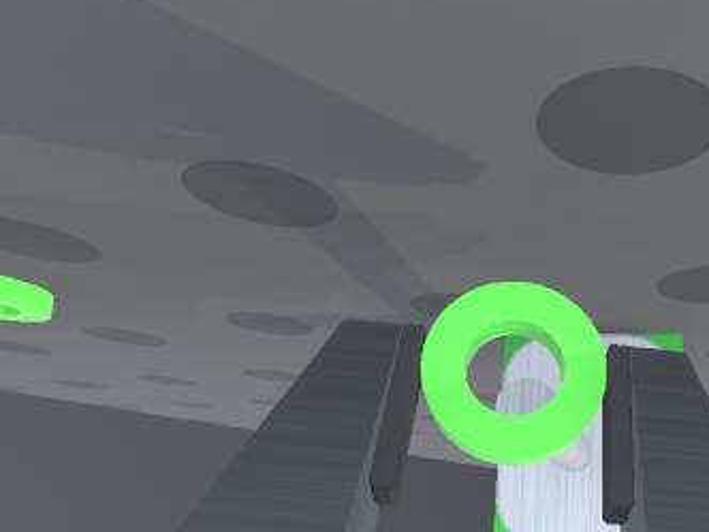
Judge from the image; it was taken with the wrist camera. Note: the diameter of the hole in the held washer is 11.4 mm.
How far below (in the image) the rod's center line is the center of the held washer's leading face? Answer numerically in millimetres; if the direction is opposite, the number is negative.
-3.3
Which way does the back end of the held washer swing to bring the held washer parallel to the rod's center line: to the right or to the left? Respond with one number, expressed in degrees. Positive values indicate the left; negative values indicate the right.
11.9
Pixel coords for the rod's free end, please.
x=526, y=409
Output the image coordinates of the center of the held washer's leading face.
x=513, y=379
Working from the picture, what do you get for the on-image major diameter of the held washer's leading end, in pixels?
175
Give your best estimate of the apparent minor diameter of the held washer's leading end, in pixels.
166
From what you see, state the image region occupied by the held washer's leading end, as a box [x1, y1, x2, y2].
[425, 298, 600, 465]
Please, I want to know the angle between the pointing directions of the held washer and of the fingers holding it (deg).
69.9
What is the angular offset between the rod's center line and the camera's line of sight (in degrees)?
12.8
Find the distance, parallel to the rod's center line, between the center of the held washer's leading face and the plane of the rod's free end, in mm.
Unclear when looking along the axis: probably 0 to 8 mm. A side view would help.
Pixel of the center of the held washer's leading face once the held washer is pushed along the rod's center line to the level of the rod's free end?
x=517, y=383
